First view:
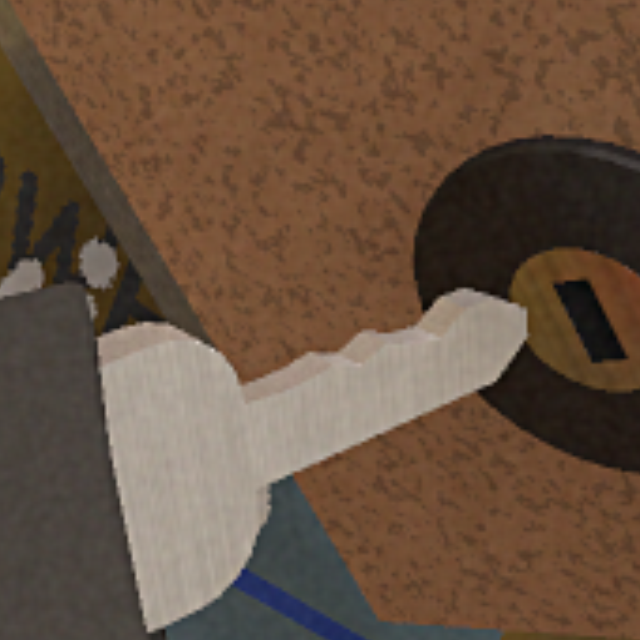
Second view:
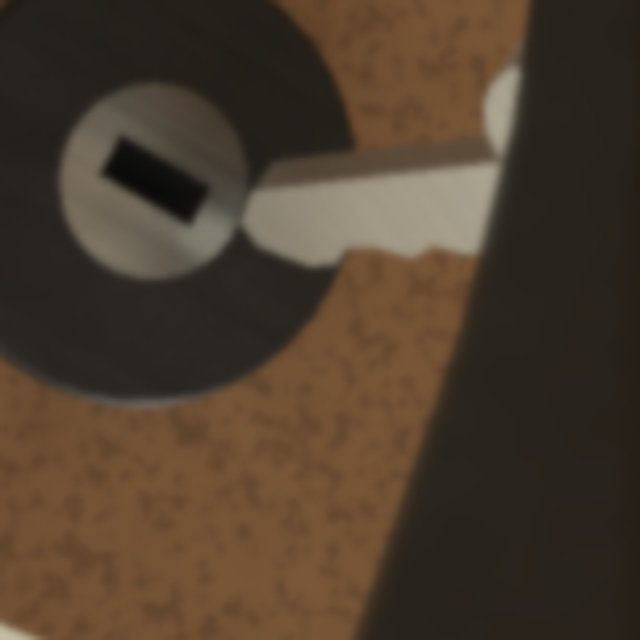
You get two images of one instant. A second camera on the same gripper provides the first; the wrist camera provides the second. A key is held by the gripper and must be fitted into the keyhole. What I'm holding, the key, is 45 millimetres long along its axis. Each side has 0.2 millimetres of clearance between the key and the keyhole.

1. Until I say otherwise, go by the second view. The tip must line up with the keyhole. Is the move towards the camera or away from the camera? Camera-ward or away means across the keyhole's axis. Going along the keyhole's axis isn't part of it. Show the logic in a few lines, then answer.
The second view: tip at [259, 219], keyhole at [155, 181]
The first view: tip at [514, 317], keyhole at [590, 321]
Let g be the gap along the axis, d the offset away from the second view's camera, and s the offset downward in the second view
s ≈ 2.2 mm
In the second view it looks 6.7 mm out along the axis: 0.36 g + 0.93 d - 0.02 s = 6.7
In the first view it looks 2.9 mm out along the axis: 0.73 g - 0.11 d - 0.68 s = 2.9
Solving: g = 6.7 mm, d = 4.6 mm
Answer: Towards
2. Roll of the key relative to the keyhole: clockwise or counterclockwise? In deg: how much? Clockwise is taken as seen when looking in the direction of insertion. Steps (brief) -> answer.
Across its tip, its midline runs from [250, 207] to [268, 230]
Matched to the keyhole, that would run from [249, 211] to [270, 227]
So it's rolled about 17° clockwise
Answer: 17° clockwise
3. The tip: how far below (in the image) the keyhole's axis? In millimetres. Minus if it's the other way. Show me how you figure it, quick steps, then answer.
Tip at [259, 219], keyhole at [155, 181]
Gap along the axis ≈ 6.7 mm
Pushed straight in, it lands at [219, 216]
Its miss has a component of 32.4 px down in the image
Scale that way ≈ 14.91 px/mm
Offset = 32.4 / 14.91 = 2.2 mm
Answer: +2.2
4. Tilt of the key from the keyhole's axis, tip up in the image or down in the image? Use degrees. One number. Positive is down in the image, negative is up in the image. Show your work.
Tip at [259, 219]
10 mm back along its center line: [373, 207]
If it were straight, that would be at [326, 223]
The difference has a component of 18.4 px up in the image
At about 16.3 px/mm, that's 18.4 / 16.3 = 1.1 mm
Its back end leans asin(1.1 / 10) = 6° that way, so its tip points down in the image
Answer: +6
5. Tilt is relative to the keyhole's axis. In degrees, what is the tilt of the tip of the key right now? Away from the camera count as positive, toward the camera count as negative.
-20°
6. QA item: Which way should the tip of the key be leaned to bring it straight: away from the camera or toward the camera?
The tip should be leaned 20° away from the camera.
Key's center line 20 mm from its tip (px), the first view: [281, 420]
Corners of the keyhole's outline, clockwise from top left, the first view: [552, 282], [588, 277], [629, 359], [592, 362]
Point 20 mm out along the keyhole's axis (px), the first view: [447, 488]
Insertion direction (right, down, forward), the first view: [0.66, -0.63, 0.41]
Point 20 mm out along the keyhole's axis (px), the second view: [280, 185]
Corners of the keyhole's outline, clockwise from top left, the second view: [120, 133], [212, 187], [190, 228], [97, 174]
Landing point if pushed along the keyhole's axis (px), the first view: [560, 264]
